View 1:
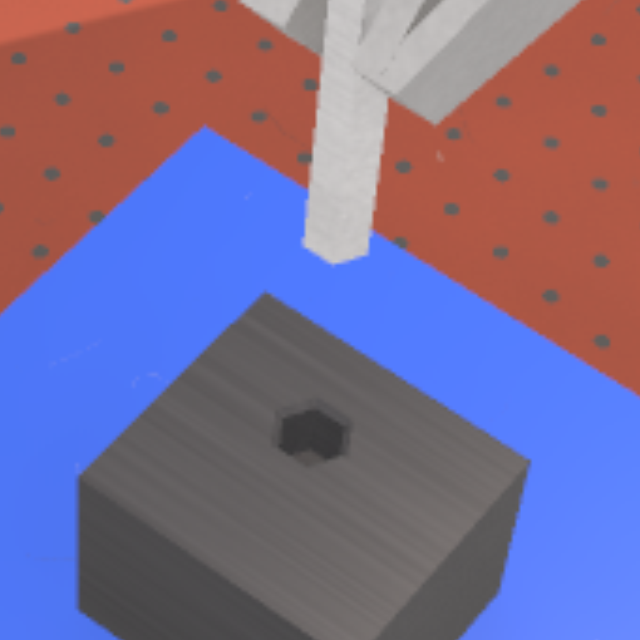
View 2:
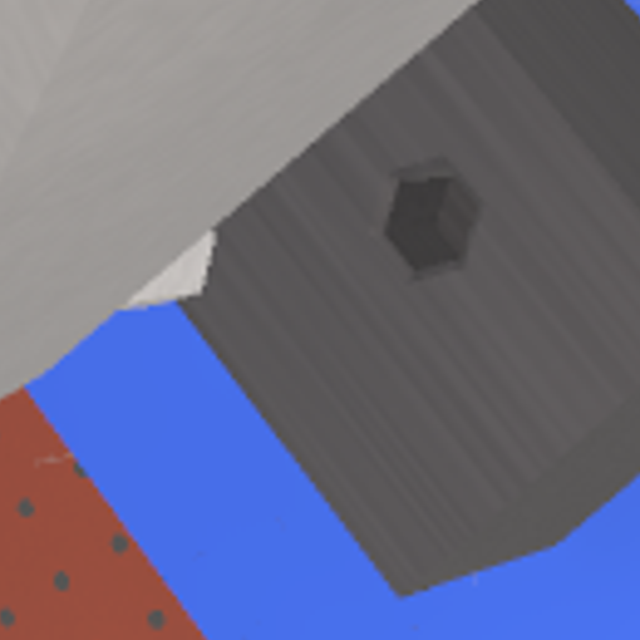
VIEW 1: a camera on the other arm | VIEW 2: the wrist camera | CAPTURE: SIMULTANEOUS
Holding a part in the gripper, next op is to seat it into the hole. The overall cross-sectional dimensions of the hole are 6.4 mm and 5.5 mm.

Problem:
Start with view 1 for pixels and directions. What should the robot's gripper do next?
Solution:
It's lined up and straight, so push it straight in.
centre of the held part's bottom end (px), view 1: [337, 238]
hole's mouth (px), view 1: [311, 432]
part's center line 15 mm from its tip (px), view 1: [352, 112]
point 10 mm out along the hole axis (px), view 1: [320, 365]
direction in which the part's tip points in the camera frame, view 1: [-0.08, 0.58, 0.81]
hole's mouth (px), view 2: [424, 220]
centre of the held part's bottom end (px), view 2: [172, 249]
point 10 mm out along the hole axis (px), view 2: [339, 229]
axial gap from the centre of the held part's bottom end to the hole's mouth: 27.0 mm
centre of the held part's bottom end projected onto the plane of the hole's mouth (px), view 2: [426, 221]
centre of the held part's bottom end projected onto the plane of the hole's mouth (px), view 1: [313, 433]
